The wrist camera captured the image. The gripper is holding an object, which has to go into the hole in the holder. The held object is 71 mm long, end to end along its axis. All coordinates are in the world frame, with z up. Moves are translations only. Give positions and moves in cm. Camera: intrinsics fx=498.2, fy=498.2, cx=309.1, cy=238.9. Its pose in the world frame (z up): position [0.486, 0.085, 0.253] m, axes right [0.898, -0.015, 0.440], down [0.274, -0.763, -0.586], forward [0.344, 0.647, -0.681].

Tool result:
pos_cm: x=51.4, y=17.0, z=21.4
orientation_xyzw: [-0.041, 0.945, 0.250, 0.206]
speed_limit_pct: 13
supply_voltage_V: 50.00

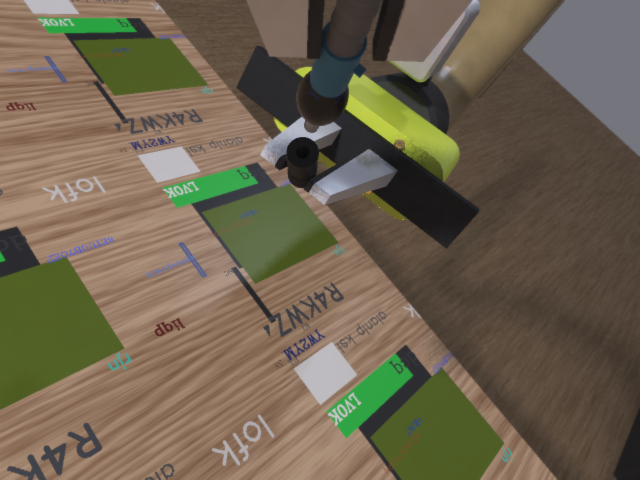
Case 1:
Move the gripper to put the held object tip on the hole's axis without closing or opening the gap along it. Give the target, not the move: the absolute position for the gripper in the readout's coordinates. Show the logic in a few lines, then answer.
Now at x=51.4, y=17.0, z=21.4
Move by x=-0.2, y=0.2, z=0.0
x: 51.4 - 0.2 = 51.2
y: 17.0 + 0.2 = 17.2
z: 21.4 + 0.0 = 21.4
Answer: x=51.2, y=17.2, z=21.4
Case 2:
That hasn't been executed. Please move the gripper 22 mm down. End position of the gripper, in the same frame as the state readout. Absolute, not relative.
x=51.4, y=17.0, z=19.2
